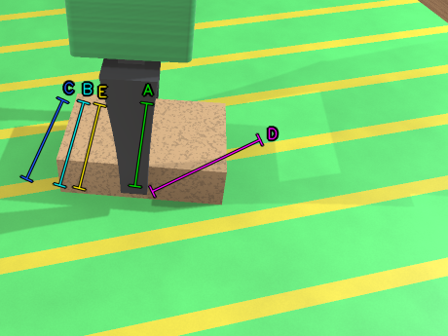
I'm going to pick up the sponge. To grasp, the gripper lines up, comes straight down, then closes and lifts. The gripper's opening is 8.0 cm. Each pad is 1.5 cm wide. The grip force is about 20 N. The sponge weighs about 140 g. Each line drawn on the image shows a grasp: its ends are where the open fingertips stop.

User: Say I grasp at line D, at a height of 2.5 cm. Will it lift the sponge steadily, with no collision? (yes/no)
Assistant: no
